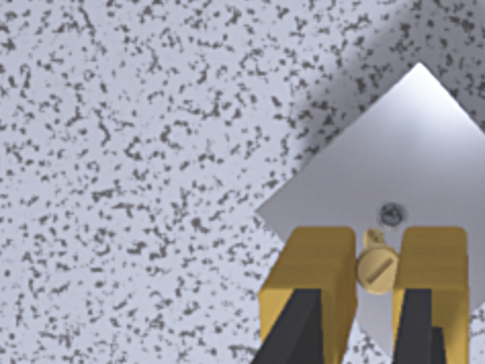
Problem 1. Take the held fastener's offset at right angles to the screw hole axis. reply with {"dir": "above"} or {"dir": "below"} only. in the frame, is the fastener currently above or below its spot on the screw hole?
{"dir": "below"}
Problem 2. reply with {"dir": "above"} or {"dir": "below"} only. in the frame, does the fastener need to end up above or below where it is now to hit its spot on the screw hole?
{"dir": "above"}
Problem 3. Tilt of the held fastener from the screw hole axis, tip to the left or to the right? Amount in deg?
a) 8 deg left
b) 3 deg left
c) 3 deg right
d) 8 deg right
a
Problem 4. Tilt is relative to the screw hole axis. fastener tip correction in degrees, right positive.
8
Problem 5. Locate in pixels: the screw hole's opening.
(391, 215)
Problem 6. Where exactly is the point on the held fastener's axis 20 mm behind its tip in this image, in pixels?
(378, 263)
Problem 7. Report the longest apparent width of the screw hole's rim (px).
25 px
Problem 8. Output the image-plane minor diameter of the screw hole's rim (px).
24 px
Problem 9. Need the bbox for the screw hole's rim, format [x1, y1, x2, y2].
[379, 203, 404, 227]
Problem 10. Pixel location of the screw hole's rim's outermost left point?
(379, 215)
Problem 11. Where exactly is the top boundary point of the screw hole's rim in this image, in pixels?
(391, 203)
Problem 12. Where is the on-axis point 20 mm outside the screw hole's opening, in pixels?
(382, 238)
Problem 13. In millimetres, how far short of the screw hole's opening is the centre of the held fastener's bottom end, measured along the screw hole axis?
Hard to tell from nearly end-on: probably 4 to 21 mm. A side view would help.
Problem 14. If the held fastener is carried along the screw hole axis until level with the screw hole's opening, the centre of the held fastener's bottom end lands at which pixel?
(379, 224)
